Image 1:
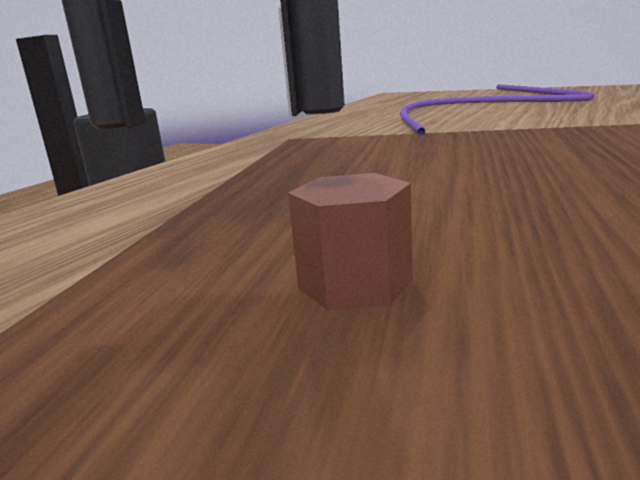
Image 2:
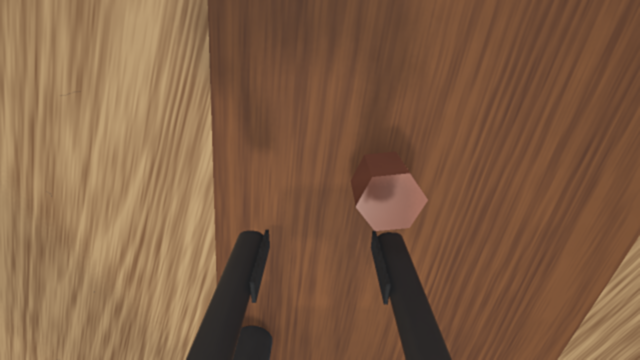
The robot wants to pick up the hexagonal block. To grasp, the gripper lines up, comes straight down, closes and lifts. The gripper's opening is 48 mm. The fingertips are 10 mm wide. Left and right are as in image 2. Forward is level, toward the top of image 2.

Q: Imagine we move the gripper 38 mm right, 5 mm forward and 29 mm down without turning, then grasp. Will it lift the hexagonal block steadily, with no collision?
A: Yes.

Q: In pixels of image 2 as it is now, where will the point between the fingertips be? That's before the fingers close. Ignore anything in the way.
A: (389, 199)

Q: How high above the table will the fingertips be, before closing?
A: 29 mm

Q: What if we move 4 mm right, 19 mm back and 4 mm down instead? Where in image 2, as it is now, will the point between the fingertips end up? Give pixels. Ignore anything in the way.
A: (328, 265)

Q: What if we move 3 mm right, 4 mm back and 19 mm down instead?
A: (326, 222)
